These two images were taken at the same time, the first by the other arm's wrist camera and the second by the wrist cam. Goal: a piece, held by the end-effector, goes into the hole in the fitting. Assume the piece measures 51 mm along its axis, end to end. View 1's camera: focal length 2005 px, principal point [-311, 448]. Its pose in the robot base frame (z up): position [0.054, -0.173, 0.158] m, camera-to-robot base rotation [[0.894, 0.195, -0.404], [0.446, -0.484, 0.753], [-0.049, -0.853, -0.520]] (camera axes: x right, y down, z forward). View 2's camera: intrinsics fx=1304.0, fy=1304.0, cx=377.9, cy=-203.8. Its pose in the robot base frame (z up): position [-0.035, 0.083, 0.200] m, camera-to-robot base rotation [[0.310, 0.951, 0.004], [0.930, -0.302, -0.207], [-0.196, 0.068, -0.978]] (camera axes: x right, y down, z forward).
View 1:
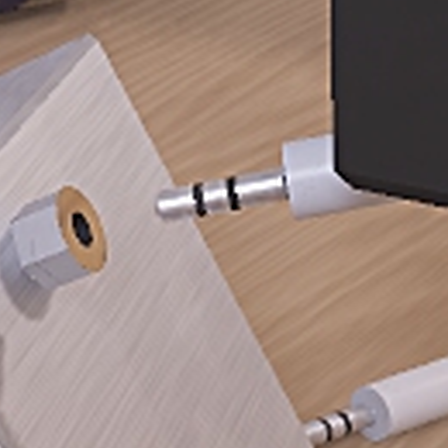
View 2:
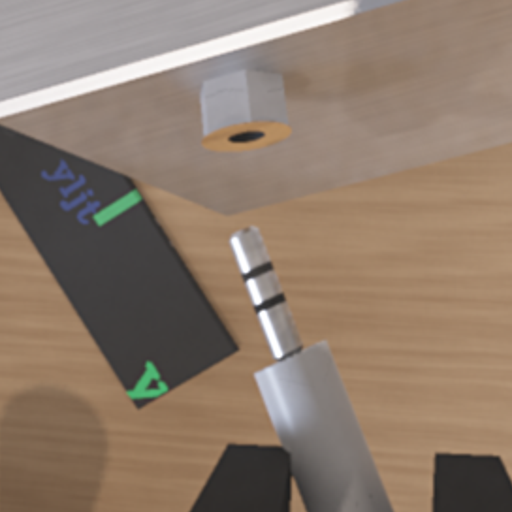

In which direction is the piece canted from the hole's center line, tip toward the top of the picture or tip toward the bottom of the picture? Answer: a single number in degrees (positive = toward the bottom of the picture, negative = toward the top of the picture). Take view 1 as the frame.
-11
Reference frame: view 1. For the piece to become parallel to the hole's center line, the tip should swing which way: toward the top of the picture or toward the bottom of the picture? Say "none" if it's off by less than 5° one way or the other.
Down
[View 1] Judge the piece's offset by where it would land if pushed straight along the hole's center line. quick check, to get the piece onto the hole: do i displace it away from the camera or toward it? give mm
away from the camera, 1.8 mm
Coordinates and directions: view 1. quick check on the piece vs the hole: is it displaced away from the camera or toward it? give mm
toward the camera, 1.8 mm
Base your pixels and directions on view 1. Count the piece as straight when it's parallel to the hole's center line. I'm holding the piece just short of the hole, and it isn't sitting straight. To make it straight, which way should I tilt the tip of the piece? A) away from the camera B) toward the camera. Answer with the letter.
A
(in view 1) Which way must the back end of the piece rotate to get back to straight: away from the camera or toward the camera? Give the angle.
Toward the camera, 14°
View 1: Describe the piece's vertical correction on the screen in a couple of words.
Move it up
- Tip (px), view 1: [157, 208]
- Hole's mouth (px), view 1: [81, 229]
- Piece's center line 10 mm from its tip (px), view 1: [251, 189]
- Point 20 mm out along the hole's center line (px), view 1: [243, 163]
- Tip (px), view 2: [241, 230]
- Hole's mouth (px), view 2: [246, 136]
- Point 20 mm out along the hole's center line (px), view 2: [267, 321]
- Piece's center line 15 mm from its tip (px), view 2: [294, 366]
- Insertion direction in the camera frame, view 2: [-0.16, -0.84, 0.51]
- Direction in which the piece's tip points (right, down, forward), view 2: [-0.40, -0.86, 0.31]
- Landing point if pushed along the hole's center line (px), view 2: [232, 141]
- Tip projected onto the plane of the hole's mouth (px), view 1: [78, 240]
